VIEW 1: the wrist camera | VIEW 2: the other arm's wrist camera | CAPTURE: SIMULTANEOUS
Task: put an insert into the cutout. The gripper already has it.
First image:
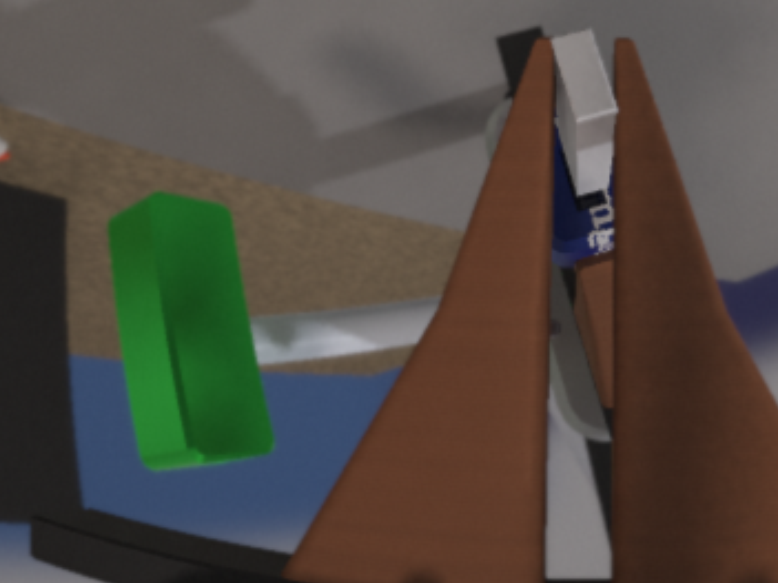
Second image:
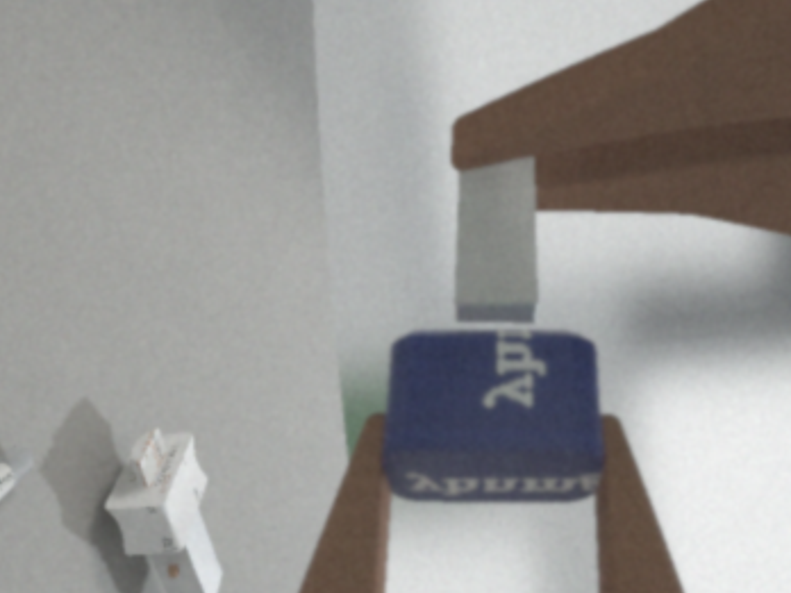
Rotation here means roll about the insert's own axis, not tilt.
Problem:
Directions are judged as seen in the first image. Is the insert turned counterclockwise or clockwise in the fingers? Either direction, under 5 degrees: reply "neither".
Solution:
counterclockwise
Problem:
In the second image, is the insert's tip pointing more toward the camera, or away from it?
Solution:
toward
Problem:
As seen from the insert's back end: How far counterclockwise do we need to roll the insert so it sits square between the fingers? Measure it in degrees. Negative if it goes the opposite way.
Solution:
-16.9
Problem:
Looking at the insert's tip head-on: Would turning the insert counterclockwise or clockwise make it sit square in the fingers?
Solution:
counterclockwise
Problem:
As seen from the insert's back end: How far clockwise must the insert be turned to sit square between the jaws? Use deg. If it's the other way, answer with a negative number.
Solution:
16.9
